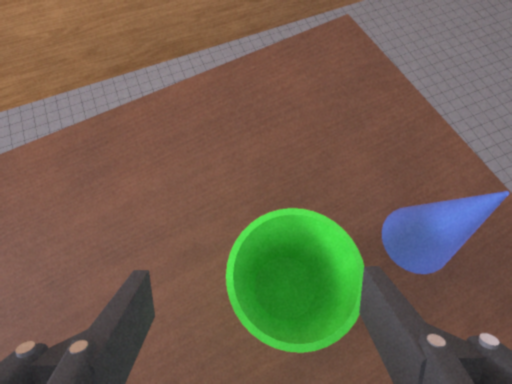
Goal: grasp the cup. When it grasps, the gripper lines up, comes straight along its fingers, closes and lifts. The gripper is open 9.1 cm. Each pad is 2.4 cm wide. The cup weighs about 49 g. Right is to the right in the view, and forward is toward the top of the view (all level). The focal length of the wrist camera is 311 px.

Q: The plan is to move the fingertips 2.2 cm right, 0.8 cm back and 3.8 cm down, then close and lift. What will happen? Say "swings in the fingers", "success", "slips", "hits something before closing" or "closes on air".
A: success

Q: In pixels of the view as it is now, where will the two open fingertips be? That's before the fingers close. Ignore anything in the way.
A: [212, 315] and [381, 312]
